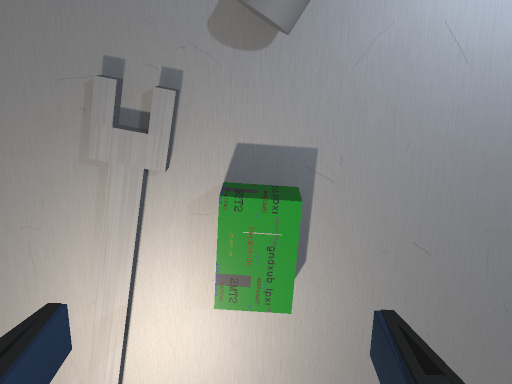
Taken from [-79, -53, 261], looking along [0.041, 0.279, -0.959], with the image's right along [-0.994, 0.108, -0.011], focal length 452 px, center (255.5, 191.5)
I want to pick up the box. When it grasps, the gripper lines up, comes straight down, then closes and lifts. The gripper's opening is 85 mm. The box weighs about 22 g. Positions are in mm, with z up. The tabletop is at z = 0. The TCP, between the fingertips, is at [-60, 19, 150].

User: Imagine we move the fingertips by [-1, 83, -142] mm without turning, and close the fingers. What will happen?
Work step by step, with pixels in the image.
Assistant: Open fingertips: [191, 312] and [324, 315]
Their height above the table: 8 mm
Way in: clear.
Between the pads: nothing. They close 6 mm to the side of it.
Answer: The fingers miss it, and close on air.
